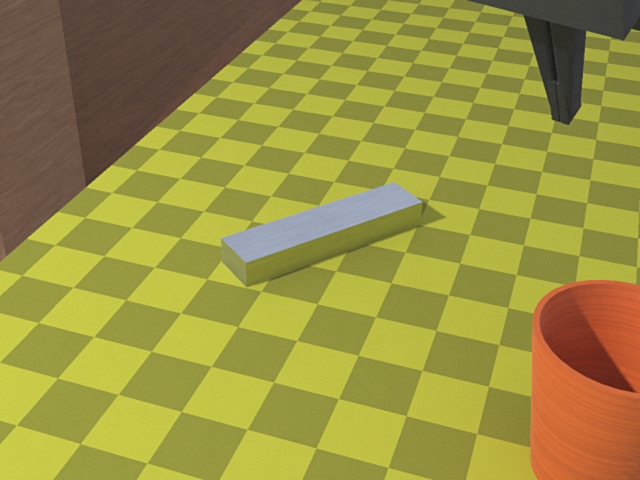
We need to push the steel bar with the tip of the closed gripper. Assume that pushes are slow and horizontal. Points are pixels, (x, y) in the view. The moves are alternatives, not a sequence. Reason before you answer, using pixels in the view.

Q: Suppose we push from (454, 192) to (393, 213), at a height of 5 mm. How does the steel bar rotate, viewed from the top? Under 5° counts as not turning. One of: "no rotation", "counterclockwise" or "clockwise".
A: Center of mass: (325, 231)
The line of the push goes through the center of mass.
That leaves almost no lever to turn it.
Answer: no rotation

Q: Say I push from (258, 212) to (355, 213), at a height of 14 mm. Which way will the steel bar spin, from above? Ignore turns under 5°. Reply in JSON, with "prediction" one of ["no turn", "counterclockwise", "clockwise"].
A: Center of mass: (325, 231)
Looking along the push, its line passes 18 mm left of the center of mass.
Pushing on the left turns it clockwise.
Answer: {"prediction": "clockwise"}

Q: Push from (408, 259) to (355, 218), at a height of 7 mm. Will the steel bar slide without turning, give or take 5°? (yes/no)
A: Center of mass: (325, 231)
Looking along the push, its line passes 30 mm right of the center of mass.
Pushing on the right turns it counterclockwise.
Answer: no
